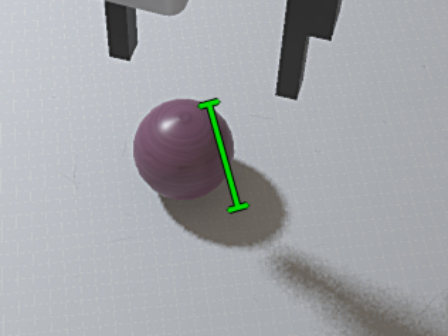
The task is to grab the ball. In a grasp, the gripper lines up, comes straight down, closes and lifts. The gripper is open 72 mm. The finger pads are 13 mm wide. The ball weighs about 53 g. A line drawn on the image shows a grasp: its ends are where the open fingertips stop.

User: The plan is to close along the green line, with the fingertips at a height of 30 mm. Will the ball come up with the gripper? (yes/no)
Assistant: no
